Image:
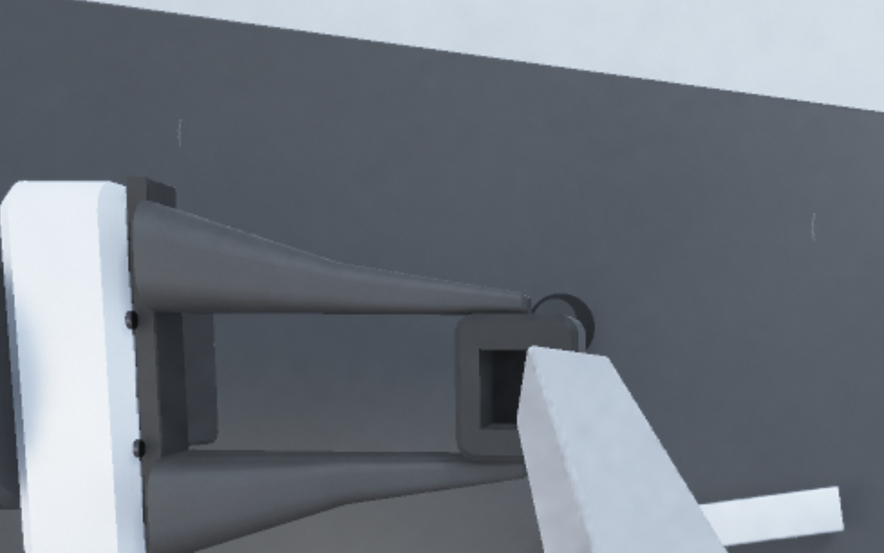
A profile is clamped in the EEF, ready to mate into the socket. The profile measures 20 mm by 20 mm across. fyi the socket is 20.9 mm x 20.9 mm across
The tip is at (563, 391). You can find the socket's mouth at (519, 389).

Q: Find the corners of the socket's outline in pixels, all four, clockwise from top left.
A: (479, 349), (559, 349), (559, 430), (480, 429)
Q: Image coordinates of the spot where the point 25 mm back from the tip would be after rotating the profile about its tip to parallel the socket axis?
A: (551, 397)
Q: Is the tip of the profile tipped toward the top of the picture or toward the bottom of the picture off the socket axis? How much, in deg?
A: 12° up
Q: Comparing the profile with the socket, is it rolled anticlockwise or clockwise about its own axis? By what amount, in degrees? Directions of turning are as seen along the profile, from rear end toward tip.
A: 9° clockwise
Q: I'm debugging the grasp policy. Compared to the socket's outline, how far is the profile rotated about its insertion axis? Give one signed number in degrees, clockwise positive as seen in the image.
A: 9°
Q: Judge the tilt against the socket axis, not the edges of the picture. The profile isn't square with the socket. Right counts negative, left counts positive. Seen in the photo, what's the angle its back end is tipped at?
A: -11°
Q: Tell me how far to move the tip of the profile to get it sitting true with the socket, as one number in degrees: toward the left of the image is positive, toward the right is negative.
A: -11°
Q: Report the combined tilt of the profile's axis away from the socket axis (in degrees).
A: 17
